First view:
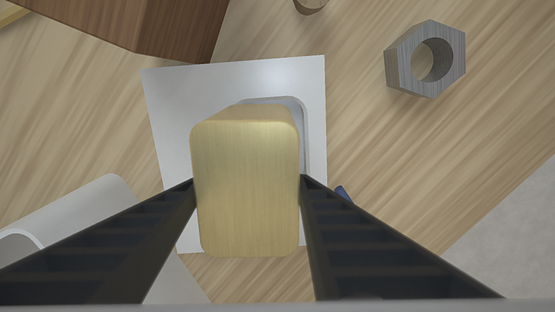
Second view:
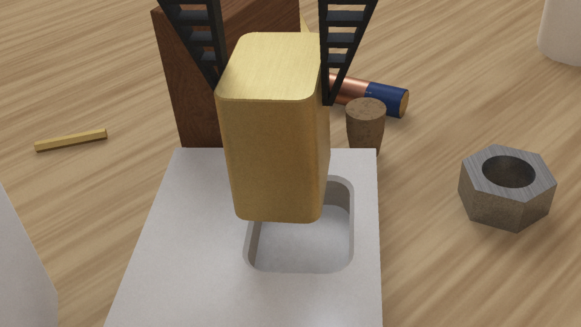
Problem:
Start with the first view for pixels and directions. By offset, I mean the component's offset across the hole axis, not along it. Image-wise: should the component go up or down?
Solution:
Down
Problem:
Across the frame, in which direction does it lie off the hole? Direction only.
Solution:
left
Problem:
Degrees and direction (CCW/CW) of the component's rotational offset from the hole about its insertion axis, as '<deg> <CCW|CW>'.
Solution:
3.3 CW
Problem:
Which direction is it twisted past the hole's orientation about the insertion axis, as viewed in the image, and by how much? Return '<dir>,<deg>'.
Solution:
clockwise,3.3
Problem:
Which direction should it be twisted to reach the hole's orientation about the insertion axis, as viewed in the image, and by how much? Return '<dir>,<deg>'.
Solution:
counterclockwise,3.3
